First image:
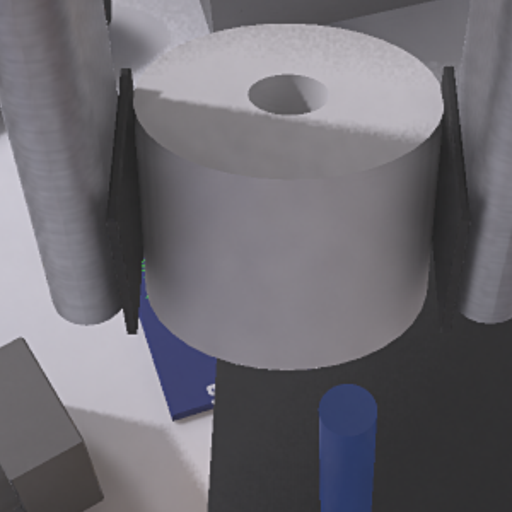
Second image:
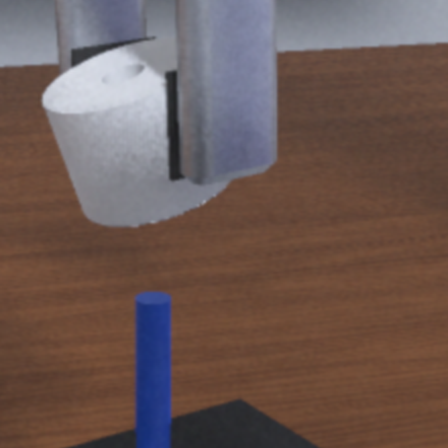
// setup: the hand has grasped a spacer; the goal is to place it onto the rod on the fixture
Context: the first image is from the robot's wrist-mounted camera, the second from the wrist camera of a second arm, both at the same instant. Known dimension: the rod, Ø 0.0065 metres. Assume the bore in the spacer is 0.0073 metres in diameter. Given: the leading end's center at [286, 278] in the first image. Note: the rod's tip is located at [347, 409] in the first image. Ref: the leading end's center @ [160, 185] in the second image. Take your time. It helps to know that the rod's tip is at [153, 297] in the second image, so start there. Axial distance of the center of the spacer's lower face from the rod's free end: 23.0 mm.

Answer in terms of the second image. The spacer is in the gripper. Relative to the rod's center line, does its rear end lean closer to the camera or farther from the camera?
closer

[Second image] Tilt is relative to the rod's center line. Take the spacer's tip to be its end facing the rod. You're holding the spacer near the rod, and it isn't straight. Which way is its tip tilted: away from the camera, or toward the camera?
away

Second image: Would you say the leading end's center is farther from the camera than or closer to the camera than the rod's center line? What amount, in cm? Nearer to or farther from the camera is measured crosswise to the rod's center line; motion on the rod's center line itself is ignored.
0.66 cm closer

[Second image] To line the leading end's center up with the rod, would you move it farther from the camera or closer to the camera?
farther

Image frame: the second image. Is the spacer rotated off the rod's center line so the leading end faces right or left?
right

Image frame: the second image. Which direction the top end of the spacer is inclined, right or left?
It is inclined to the left.
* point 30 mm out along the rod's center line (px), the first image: [350, 259]
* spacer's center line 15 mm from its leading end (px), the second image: [133, 105]
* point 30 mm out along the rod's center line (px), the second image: [152, 135]
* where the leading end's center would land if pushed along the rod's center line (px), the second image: [160, 311]
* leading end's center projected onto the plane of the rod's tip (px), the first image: [292, 390]

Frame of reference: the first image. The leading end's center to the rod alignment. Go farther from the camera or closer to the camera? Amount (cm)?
0.26 cm closer

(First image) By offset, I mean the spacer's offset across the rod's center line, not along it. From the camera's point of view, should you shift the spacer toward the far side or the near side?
The near side
